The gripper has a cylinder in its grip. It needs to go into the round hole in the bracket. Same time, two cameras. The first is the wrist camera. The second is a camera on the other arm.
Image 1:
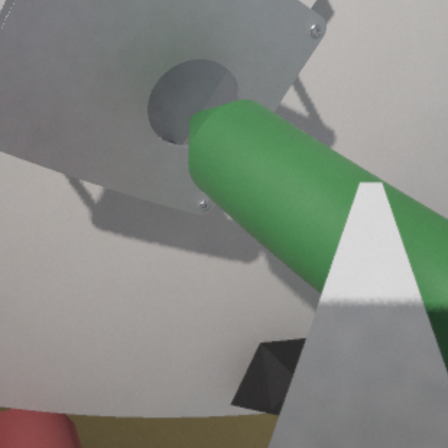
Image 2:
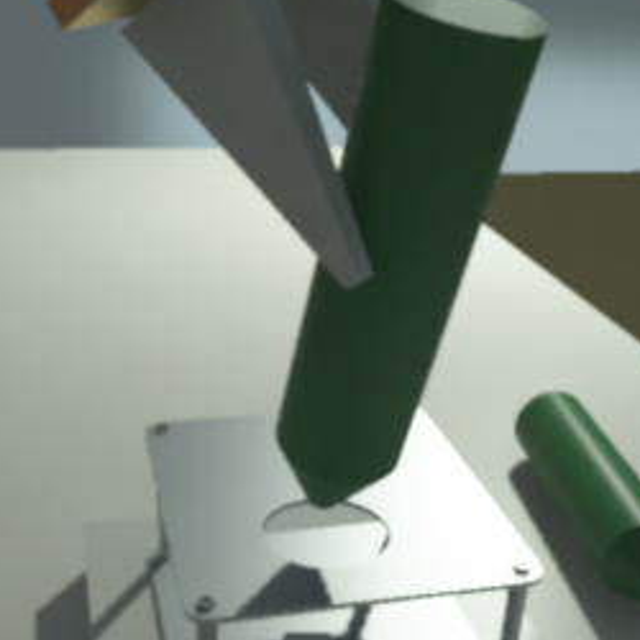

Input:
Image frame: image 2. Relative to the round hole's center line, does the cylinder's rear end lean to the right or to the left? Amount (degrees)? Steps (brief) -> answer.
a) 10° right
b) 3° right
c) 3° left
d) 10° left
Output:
Tip at (321, 499)
50 mm back along its center line: (368, 338)
If it were straight, that would be at (330, 317)
The difference has a component of 38.4 px to the right
At about 4.3 px/mm, that's 38.4 / 4.3 = 8.9 mm
Its rear end leans asin(8.9 / 50) = 10° that way, so its tip points to the left
Final answer: a
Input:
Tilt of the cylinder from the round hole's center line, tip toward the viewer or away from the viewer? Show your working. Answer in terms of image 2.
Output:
If it were straight, the cylinder would be seen about 59° from end-on
It's seen about 50° from end-on
Its rear end leans 59 - 50 = 9° toward the viewer, so its tip points away from the viewer
Final answer: away
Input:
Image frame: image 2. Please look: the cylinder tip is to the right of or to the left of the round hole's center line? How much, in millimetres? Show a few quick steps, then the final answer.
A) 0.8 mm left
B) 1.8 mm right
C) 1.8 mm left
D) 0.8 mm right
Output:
Tip at (321, 499), round hole at (326, 531)
Gap along the axis ≈ 9.7 mm
Pushed straight in, it lands at (319, 530)
Its miss has a component of 6.9 px to the left
Scale that way ≈ 3.8 px/mm
Offset = 6.9 / 3.8 = 1.8 mm
Final answer: C
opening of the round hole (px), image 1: (194, 105)
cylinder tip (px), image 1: (199, 121)
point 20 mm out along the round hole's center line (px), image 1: (213, 133)
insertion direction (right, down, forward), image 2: [-0.04, 0.89, 0.46]
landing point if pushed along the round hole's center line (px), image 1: (190, 108)
